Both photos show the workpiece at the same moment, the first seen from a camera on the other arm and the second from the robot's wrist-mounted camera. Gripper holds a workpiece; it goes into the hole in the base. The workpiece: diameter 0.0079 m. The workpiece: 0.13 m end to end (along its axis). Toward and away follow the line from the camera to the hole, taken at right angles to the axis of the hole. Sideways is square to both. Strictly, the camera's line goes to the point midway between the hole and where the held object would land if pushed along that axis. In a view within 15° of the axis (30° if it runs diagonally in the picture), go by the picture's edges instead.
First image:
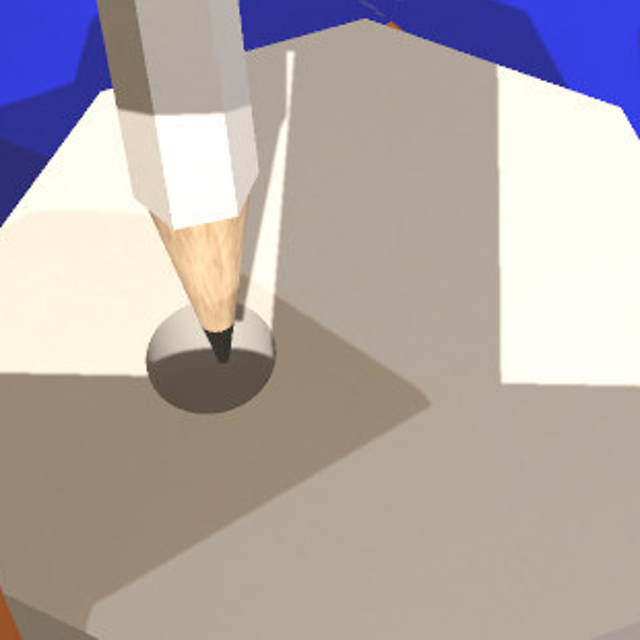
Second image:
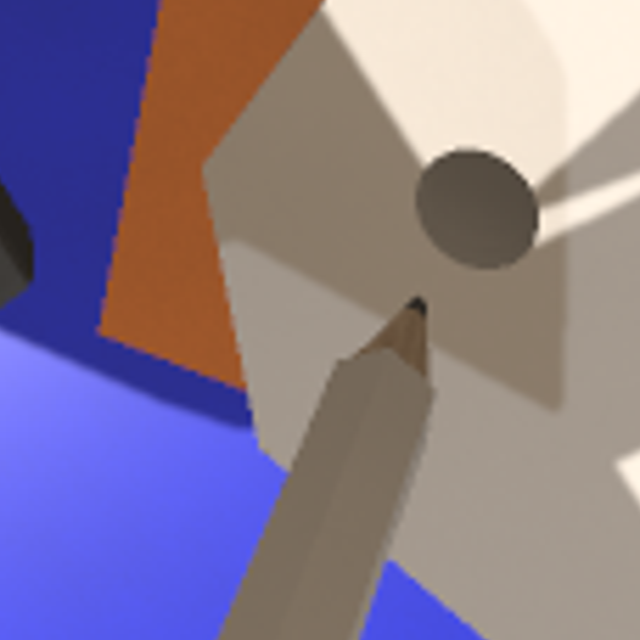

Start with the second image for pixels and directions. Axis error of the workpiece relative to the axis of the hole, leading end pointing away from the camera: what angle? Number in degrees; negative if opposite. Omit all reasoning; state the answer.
+9
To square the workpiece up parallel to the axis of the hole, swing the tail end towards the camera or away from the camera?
Away
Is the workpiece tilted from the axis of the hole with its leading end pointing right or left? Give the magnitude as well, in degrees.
3° left
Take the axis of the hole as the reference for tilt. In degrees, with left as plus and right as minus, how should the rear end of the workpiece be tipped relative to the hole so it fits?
+3°
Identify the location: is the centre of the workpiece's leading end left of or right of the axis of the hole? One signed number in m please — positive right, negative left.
-0.0006
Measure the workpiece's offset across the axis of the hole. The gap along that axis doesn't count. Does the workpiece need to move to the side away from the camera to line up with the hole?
No
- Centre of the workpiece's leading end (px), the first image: [223, 358]
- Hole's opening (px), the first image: [211, 355]
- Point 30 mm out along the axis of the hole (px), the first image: [168, 100]
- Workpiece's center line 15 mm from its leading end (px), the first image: [199, 205]
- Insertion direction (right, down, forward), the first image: [0.01, 0.66, 0.75]
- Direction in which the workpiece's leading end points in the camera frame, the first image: [0.04, 0.77, 0.64]
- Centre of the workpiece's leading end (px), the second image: [419, 301]
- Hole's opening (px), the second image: [477, 209]
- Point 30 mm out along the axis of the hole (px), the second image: [362, 429]
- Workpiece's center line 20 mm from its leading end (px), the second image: [372, 424]
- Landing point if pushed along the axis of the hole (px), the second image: [444, 253]
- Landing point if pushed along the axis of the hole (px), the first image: [231, 409]
